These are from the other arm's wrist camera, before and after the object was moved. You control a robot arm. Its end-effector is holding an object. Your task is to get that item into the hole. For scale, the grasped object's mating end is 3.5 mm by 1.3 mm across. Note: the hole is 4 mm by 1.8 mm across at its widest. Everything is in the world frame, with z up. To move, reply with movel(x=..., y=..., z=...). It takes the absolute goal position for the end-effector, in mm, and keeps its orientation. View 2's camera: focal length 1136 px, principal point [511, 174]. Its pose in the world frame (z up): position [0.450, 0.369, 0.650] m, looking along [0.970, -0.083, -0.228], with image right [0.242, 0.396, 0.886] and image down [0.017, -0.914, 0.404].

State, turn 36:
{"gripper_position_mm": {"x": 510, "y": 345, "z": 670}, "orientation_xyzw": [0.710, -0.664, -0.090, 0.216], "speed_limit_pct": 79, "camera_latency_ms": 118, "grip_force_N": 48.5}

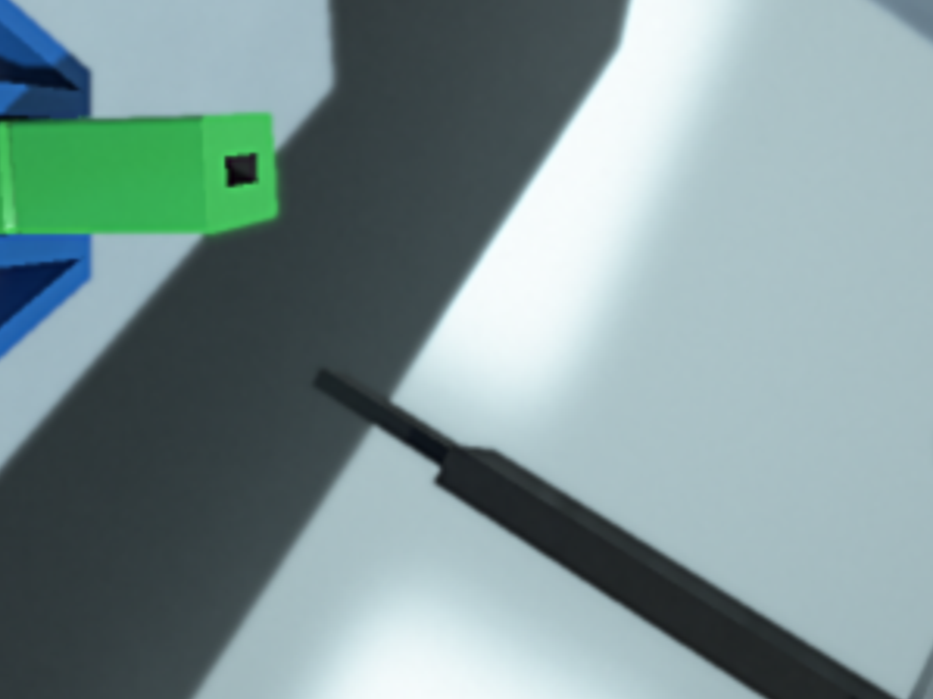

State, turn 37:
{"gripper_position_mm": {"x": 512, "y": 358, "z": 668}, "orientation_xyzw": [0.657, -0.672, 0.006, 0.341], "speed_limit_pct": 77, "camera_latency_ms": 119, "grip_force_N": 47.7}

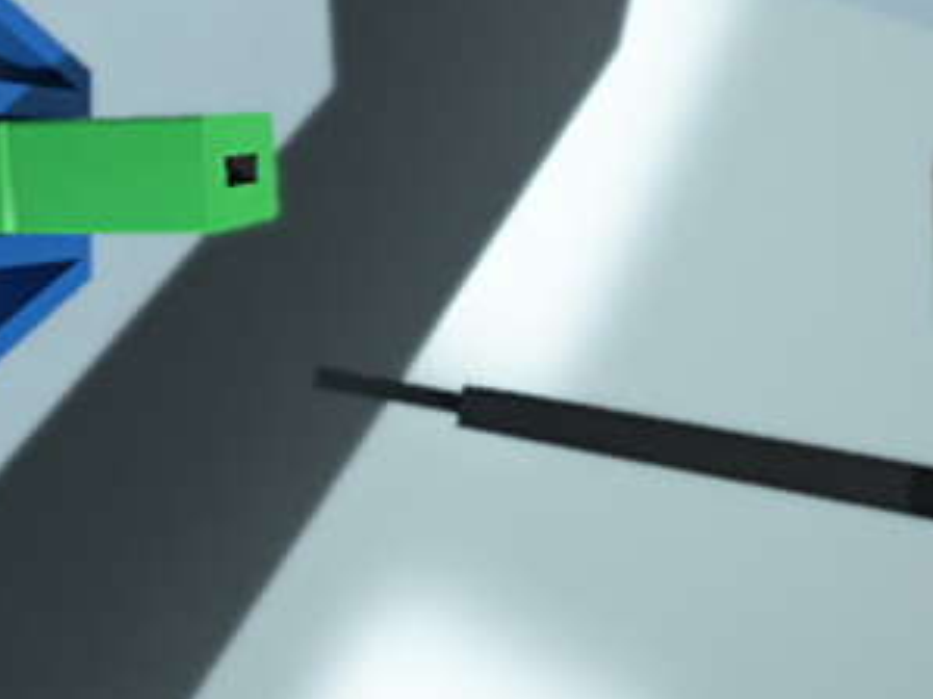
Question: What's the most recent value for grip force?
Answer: 47.7 N
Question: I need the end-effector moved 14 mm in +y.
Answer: movel(x=512, y=372, z=668)
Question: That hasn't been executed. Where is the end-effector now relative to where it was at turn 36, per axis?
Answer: {"x": 2, "y": 13, "z": -2}
